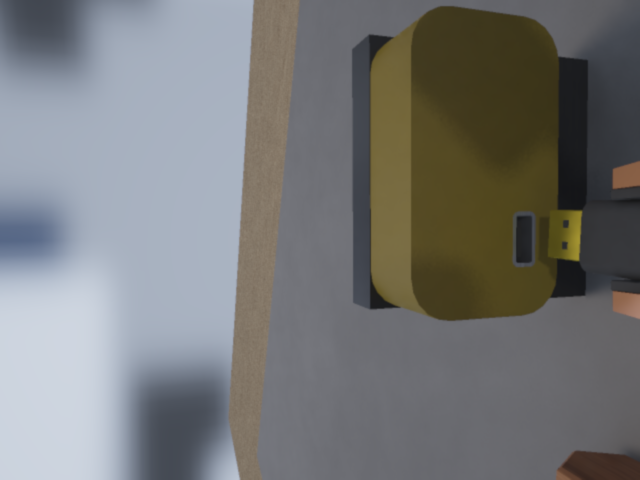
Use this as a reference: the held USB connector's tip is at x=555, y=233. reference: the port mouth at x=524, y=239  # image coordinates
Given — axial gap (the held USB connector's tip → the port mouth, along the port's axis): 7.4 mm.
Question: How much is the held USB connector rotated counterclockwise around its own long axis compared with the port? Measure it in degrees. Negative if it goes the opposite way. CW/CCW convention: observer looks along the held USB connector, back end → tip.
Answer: -1
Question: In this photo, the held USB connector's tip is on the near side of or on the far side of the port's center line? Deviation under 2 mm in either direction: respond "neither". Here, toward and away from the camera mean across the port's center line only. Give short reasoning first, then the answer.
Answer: Tip at x=555, y=233, port at x=524, y=239
Gap along the axis ≈ 7.4 mm
Pushed straight in, it lands at x=535, y=233
Its miss has a component of 10.7 px to the far side
Scale that way ≈ 3.07 px/mm
Offset = 10.7 / 3.07 = 3.5 mm
Answer: far side
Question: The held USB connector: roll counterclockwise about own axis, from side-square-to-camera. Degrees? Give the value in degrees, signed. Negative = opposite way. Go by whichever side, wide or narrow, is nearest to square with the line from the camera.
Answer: 3
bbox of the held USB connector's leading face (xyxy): [547, 209, 563, 256]
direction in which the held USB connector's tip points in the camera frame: [-0.31, -0.07, 0.95]
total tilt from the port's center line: 2°
